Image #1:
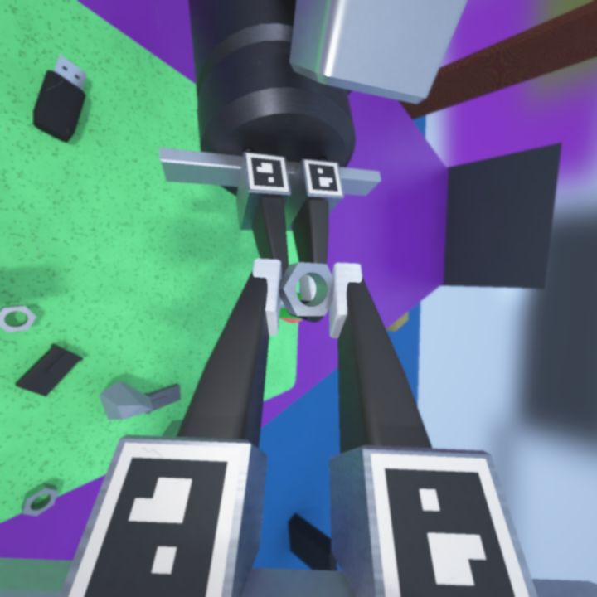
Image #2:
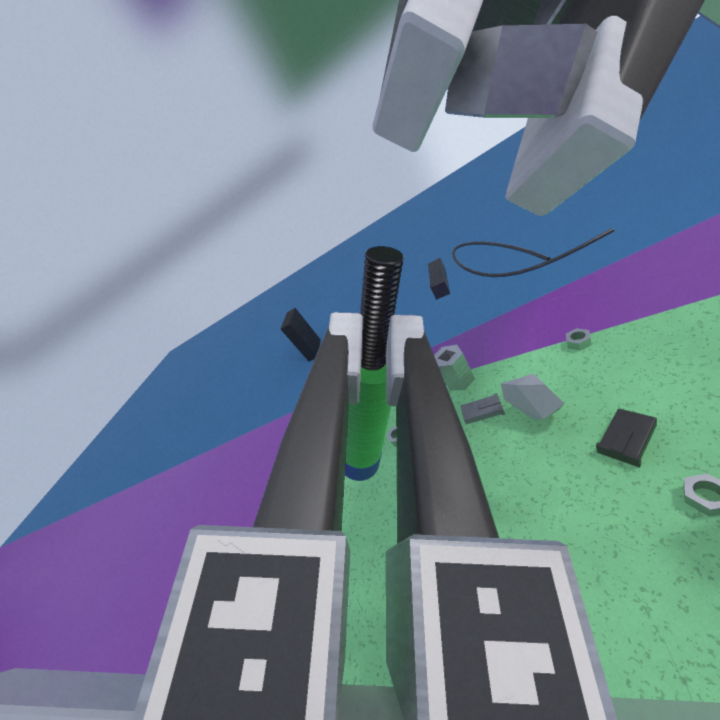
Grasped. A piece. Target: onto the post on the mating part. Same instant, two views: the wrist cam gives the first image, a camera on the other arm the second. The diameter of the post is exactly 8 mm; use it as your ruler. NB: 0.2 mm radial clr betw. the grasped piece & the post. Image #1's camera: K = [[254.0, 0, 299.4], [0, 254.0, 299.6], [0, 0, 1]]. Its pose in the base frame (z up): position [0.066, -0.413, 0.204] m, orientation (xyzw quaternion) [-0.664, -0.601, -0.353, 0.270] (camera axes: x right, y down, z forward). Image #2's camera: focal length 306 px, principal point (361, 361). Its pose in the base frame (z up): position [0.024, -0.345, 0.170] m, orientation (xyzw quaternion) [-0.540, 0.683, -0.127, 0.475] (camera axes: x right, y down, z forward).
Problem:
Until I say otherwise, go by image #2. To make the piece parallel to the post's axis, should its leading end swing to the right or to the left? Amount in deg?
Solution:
4 deg left
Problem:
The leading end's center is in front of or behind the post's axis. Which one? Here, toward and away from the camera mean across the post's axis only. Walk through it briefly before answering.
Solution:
Image #2: leading end at (505, 114), post at (384, 253)
Image #1: leading end at (301, 289), post at (315, 312)
Let g be the gap along the axis, d the offset away from image #2's camera, and s the offset to the right in image #2
s ≈ 13.5 mm
In image #2 it looks 17.6 mm out along the axis: 0.91 g + 0.41 d - 0.05 s = 17.6
In image #1 it looks -5.3 mm across the axis (down is positive): 0.99 d + 0.1 s = -5.3
Solving: g = 23.1 mm, d = -6.7 mm
=> In front
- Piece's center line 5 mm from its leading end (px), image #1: (309, 289)
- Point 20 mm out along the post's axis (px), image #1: (339, 317)
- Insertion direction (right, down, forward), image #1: [-0.30, -0.03, 0.95]
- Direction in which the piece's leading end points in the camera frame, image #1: [-0.37, -0.06, 0.93]
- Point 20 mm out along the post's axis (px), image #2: (400, 125)
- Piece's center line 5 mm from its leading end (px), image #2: (519, 56)
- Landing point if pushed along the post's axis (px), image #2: (453, 282)
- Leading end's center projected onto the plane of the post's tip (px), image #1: (281, 289)
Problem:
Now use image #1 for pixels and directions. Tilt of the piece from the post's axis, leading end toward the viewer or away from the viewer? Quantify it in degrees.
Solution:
4 deg toward
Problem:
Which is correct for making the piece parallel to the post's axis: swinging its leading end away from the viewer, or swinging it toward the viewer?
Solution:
Away
